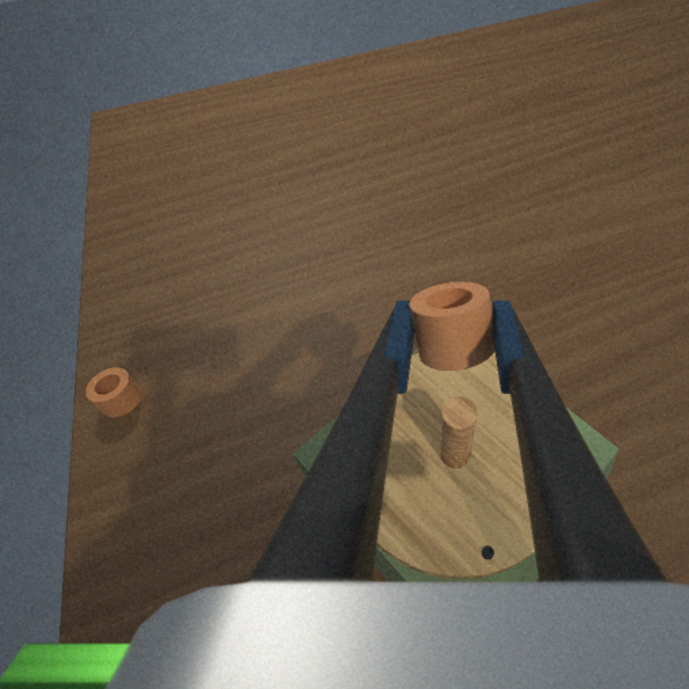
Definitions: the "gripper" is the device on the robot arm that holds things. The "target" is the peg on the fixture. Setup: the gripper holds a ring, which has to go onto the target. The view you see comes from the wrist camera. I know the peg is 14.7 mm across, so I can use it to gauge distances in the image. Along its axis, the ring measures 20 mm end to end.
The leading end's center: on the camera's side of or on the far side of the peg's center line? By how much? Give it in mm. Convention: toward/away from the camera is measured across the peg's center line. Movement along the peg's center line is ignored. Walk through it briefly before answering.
Leading end at (457, 350), peg at (459, 412)
Gap along the axis ≈ 48.9 mm
Pushed straight on, it lands at (452, 413)
Its miss has a component of 1.4 px towards the camera
Scale that way ≈ 2.22 px/mm
Offset = 1.4 / 2.22 = 0.6 mm
So: 0.6 mm to the camera's side

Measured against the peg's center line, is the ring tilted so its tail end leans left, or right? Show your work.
Leading end at (457, 350)
20 mm back along its center line: (449, 298)
If it were straight, that would be at (460, 316)
The difference has a component of 12.9 px left
At about 3.08 px/mm, that's 12.9 / 3.08 = 4.2 mm
Its tail end leans asin(4.2 / 20) = 12° that way, so its leading end points right
So: Left

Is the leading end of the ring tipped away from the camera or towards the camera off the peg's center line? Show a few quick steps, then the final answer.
Leading end at (457, 350)
20 mm back along its center line: (449, 298)
If it were straight, that would be at (460, 316)
The difference has a component of 22.1 px away from the camera
At about 2.47 px/mm, that's 22.1 / 2.47 = 8.9 mm
Its tail end leans asin(8.9 / 20) = 26° that way, so its leading end points towards the camera
So: Towards

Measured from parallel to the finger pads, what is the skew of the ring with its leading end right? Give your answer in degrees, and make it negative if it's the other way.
8
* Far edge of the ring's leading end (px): (463, 331)
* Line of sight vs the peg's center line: 26 degrees
